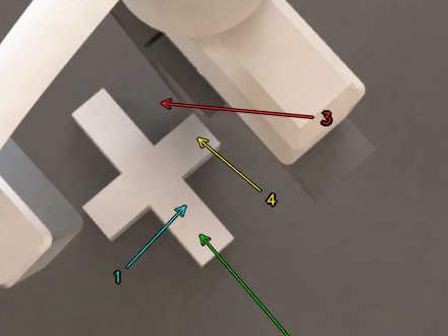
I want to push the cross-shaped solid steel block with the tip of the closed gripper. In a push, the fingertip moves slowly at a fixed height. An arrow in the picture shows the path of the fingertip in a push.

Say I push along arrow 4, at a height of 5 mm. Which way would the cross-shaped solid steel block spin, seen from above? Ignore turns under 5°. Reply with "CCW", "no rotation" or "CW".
CCW
